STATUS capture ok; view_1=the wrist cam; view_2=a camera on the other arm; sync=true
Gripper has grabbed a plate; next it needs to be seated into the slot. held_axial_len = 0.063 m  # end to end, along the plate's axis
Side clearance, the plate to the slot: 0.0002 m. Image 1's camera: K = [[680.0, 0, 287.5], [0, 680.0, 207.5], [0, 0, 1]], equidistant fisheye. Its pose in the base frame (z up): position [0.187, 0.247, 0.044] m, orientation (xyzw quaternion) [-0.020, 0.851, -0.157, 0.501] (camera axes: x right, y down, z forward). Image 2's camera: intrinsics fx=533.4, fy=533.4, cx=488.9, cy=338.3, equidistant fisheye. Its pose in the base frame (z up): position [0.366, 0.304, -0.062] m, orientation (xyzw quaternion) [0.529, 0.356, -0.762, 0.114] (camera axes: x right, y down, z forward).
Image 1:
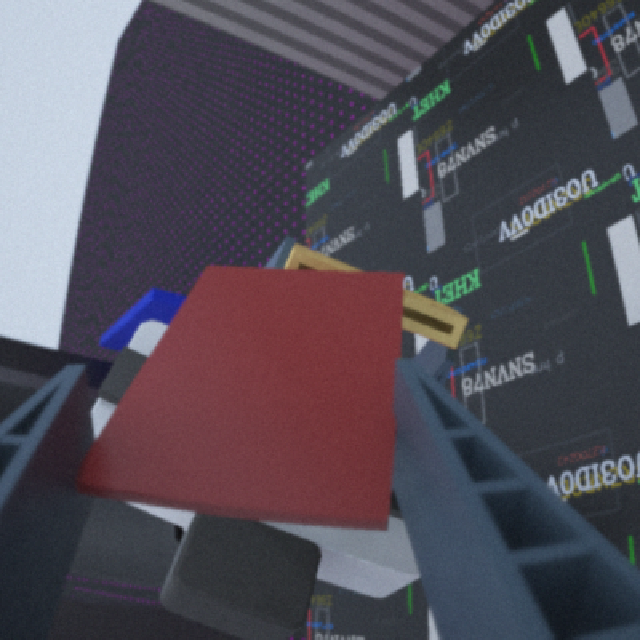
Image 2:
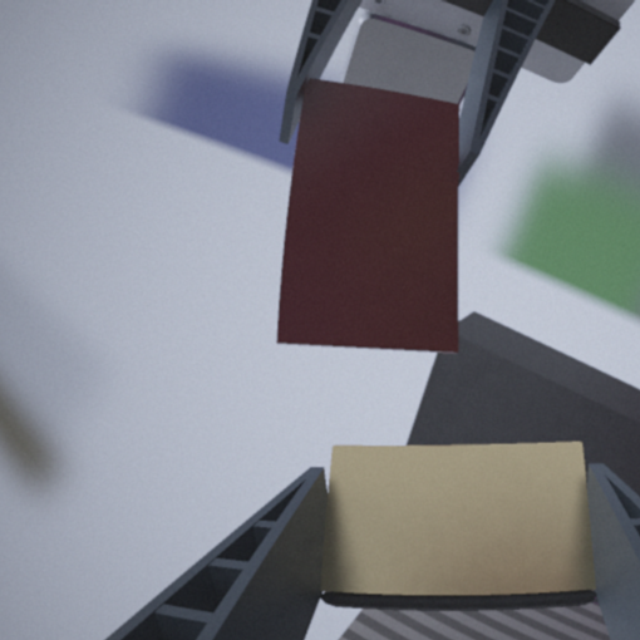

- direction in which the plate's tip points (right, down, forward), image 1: [0.17, -0.35, 0.92]
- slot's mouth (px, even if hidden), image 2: [457, 452]
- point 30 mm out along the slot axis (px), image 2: [457, 317]
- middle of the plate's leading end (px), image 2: [369, 348]
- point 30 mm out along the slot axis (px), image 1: [392, 318]
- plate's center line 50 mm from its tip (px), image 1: [245, 440]
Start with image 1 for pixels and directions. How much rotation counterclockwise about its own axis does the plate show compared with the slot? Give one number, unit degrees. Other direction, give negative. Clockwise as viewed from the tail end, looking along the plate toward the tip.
22.8
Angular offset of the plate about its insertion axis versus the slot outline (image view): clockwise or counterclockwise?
counterclockwise
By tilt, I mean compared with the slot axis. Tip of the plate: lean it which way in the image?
Left
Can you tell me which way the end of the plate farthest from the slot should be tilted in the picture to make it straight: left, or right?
Right
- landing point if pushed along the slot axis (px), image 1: [304, 265]
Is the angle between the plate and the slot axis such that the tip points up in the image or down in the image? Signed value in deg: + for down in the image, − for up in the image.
-21.7
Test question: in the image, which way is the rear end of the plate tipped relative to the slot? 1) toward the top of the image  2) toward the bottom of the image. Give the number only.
2
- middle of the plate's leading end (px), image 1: [304, 273]
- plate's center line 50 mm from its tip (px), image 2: [380, 135]
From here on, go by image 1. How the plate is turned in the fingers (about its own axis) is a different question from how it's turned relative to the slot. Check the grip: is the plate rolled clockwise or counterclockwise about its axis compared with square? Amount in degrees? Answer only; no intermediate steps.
counterclockwise, 1.9 deg
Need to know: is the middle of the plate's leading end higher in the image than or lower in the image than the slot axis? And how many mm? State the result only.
higher, 7.8 mm
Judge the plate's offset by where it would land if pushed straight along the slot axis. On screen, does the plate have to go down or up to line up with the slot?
Down
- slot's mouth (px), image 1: [376, 299]
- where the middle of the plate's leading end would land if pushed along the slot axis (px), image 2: [359, 453]
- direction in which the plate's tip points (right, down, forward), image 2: [0.01, 0.99, -0.17]
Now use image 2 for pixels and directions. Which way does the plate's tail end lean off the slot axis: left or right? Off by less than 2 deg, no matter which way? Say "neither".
left
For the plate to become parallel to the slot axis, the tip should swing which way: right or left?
left
